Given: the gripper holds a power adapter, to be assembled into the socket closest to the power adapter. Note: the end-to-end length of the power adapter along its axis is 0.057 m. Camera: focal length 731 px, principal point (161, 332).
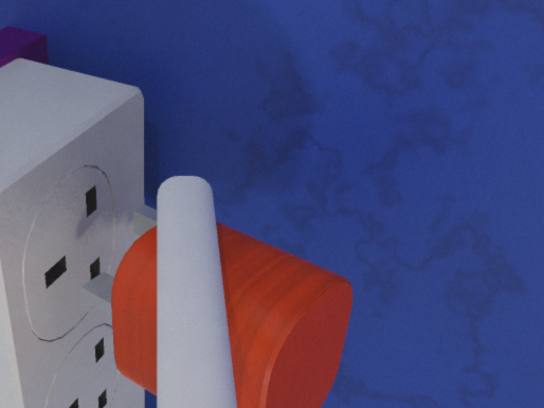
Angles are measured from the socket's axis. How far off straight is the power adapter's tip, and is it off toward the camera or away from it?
10.2°, away from the camera

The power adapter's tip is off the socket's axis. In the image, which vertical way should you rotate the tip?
Down

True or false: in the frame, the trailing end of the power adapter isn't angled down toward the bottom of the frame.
False

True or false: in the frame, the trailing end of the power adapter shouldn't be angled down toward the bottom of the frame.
True

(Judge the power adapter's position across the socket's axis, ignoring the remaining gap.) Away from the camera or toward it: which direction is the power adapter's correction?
Toward the camera.

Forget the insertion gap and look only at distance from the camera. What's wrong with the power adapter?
Too far from the camera.

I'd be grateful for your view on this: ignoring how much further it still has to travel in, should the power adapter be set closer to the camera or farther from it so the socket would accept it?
closer
